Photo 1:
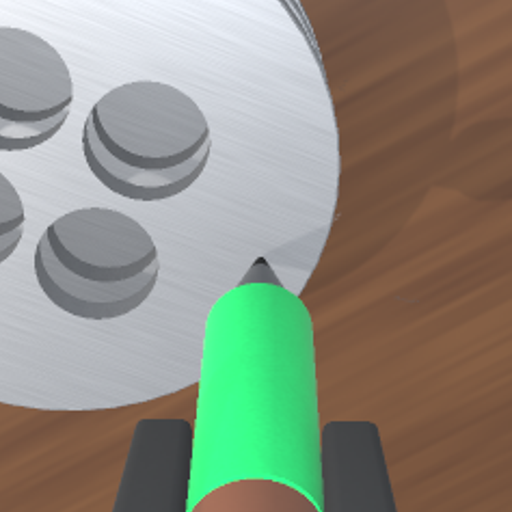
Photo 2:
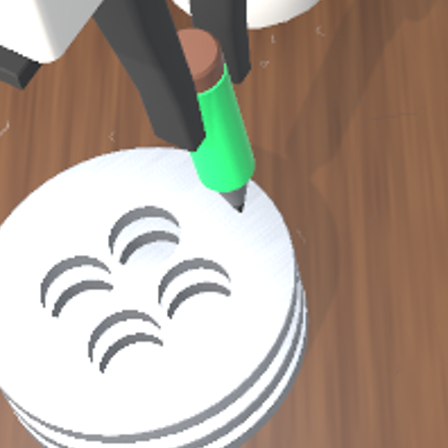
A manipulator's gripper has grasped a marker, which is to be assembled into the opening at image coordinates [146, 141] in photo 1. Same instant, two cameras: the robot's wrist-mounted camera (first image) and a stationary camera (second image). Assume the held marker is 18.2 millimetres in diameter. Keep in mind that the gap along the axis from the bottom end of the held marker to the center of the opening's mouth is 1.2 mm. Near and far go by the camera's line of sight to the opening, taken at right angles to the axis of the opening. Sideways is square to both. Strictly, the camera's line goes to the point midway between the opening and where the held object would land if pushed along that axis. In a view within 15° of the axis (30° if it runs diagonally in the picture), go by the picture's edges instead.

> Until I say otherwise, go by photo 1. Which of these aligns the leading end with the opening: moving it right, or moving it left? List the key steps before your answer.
Leading end at (260, 261), opening at (146, 141)
Gap along the axis ≈ 1.2 mm
Pushed straight in, it lands at (260, 258)
Its miss has a component of 120.7 px right
Scale that way ≈ 5.29 px/mm
Offset = 120.7 / 5.29 = 22.8 mm
Final answer: Left

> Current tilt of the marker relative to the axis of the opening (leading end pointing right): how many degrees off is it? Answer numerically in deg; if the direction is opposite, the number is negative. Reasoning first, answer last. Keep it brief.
Leading end at (260, 261)
50 mm back along its center line: (257, 403)
If it were straight, that would be at (267, 404)
The difference has a component of 9.8 px left
At about 6.54 px/mm, that's 9.8 / 6.54 = 1.5 mm
Its tail end leans asin(1.5 / 50) = 2° that way, so its leading end points right
Final answer: 2

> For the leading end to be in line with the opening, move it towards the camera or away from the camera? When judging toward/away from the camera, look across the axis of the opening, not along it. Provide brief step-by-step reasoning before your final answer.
Photo 1: leading end at (260, 261), opening at (146, 141)
Photo 2: leading end at (240, 210), opening at (144, 237)
Let g be the gap along the axis, d the offset away from photo 1's camera, and s the offset to the right in photo 1
s ≈ 22.8 mm
In photo 1 it looks 18.3 mm out along the axis: 0.35 g + 0.93 d - 0.14 s = 18.3
In photo 2 it looks -3.2 mm out along the axis: 0.54 g - 0.68 d + 0.5 s = -3.2
Solving: g = 1.4 mm, d = 22.6 mm
Final answer: Towards

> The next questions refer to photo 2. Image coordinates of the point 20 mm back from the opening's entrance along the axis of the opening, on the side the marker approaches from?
(132, 205)

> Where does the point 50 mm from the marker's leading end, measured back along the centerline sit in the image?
(213, 128)

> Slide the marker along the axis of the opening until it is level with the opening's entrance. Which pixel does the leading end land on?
(240, 211)
